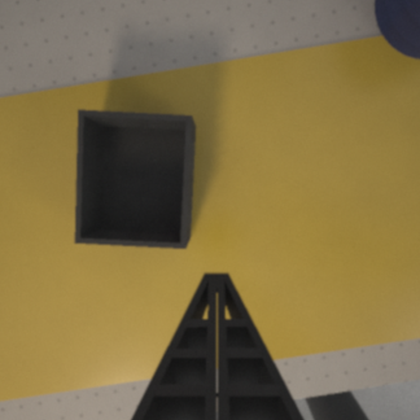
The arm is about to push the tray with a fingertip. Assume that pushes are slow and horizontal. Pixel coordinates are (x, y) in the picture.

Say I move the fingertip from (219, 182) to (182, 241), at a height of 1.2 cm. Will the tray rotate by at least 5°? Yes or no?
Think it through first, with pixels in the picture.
In the picture, it goes mostly down.
The center of mass is at (141, 180).
The push's line passes right of the center of mass.
Pushing down, right of the center of mass, turns it clockwise.
Answer: Yes
